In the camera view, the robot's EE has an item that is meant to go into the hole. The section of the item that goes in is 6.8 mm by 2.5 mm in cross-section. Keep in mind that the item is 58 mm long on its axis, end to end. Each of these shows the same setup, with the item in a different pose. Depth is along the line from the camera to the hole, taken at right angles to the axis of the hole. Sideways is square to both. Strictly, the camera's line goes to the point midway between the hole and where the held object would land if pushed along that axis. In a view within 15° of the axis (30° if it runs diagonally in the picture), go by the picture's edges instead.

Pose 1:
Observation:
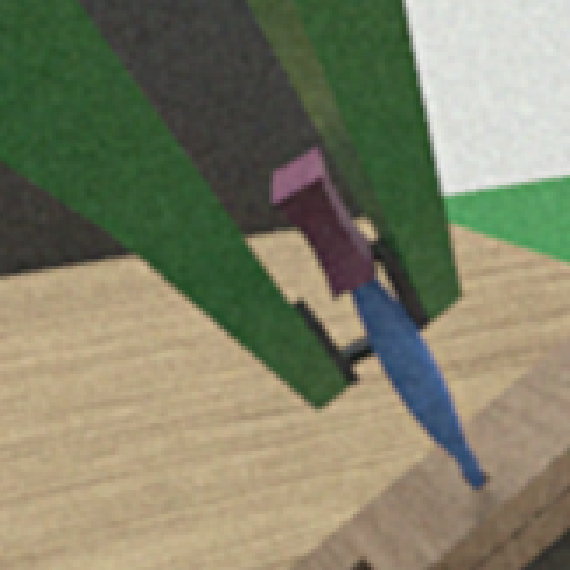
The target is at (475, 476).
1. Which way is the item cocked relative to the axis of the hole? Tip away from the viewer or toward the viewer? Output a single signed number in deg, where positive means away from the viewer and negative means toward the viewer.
+2
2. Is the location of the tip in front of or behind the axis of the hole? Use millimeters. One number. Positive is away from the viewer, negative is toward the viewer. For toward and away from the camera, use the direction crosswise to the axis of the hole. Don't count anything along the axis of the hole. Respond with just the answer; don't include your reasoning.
-2.4
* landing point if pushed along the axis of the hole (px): (480, 481)

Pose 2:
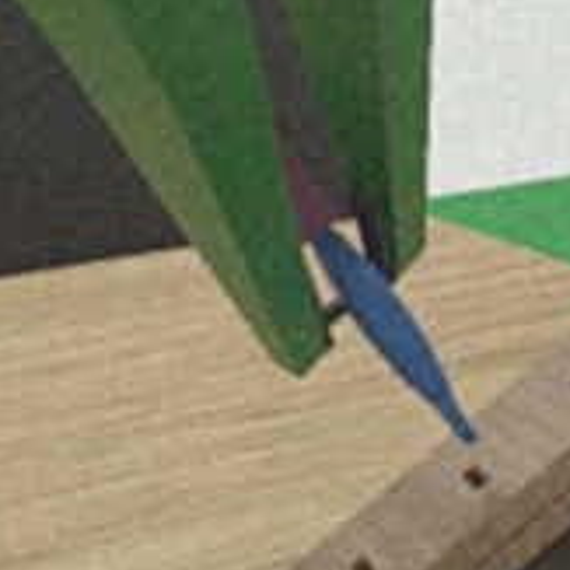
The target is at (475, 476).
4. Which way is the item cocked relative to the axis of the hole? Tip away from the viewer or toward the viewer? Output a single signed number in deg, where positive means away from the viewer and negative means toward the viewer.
-4
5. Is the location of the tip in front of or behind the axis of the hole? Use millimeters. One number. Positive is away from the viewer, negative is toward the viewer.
-1.9
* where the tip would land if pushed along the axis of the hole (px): (491, 471)

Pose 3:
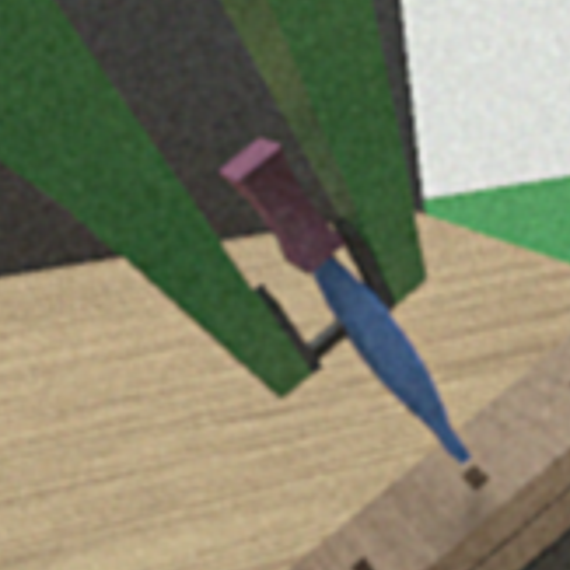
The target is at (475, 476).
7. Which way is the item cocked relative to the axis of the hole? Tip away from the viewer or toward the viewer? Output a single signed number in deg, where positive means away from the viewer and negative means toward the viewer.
0
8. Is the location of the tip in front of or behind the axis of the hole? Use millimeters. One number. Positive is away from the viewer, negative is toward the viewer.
0.0
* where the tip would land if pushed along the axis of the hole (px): (475, 476)

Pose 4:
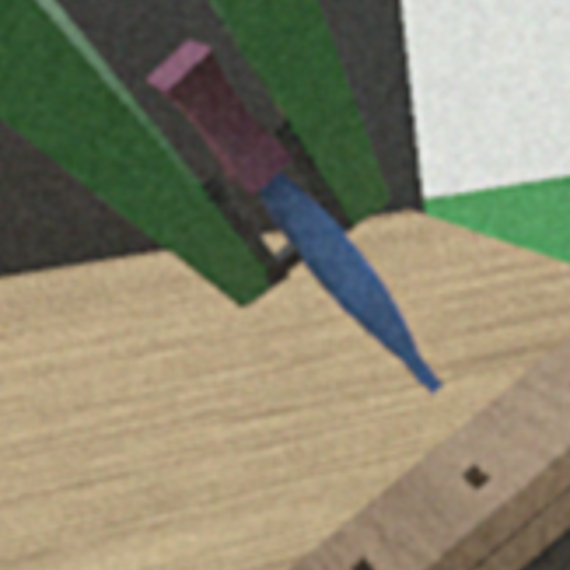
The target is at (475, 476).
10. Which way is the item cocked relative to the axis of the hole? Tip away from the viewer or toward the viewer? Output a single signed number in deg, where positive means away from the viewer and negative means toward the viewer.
+5
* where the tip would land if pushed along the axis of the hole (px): (488, 467)

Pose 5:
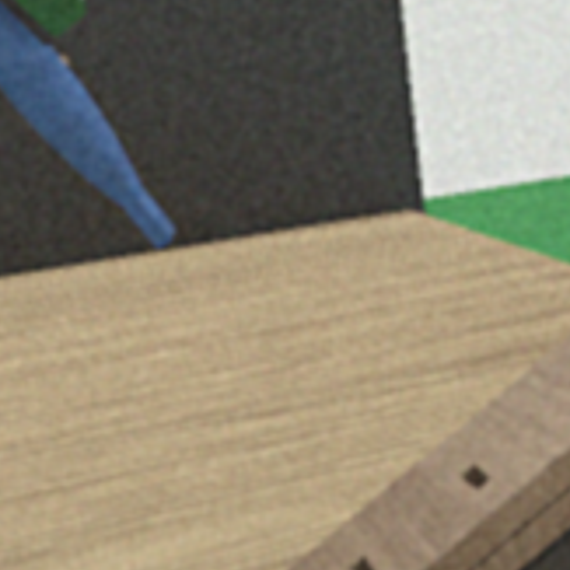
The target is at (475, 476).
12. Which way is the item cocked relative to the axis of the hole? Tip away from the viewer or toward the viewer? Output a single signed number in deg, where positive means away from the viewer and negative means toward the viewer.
0
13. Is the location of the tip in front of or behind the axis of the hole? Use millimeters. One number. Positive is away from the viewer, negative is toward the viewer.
+17.3
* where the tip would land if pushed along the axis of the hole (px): (376, 494)

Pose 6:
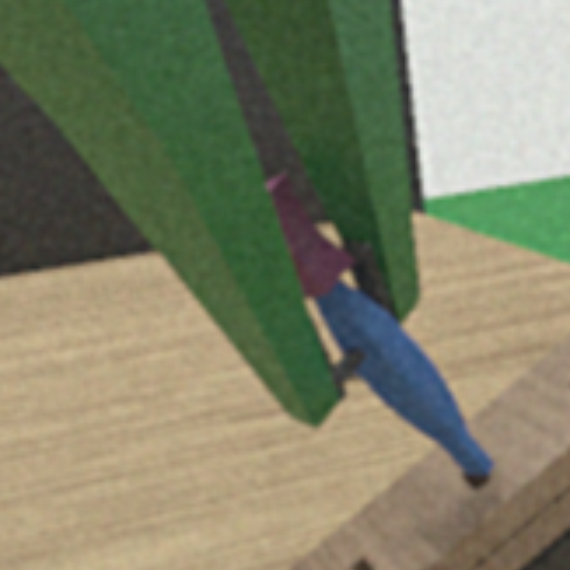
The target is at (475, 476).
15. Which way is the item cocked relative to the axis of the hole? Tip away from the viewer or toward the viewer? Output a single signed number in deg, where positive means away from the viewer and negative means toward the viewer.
-4
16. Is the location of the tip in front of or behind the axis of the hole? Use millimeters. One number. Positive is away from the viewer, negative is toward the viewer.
+0.1
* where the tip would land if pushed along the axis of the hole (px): (482, 471)

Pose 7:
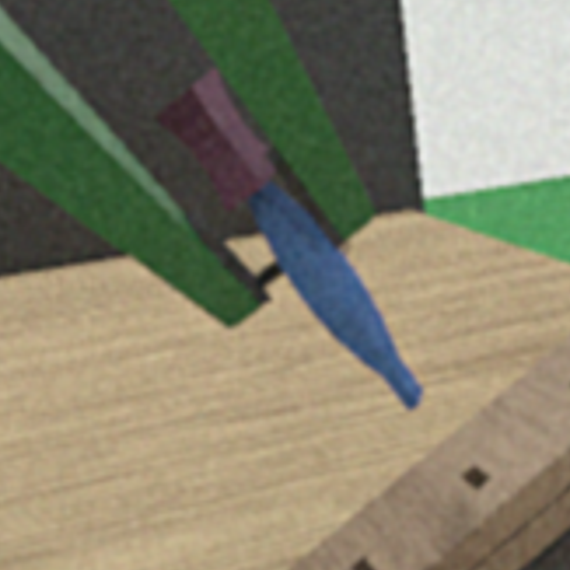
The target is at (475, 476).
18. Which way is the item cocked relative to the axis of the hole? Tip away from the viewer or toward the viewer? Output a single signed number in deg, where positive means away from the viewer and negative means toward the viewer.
-7
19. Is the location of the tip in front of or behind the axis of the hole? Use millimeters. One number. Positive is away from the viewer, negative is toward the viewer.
+7.9
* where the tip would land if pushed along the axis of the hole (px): (459, 460)

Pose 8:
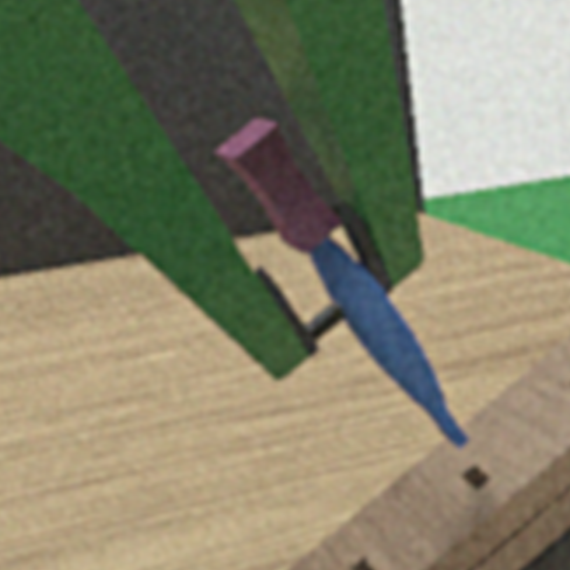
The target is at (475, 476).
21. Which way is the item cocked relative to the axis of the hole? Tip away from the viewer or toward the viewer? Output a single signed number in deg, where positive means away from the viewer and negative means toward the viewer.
0
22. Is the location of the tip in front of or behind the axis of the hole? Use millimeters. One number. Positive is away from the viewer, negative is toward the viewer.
+1.5
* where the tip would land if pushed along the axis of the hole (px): (478, 469)
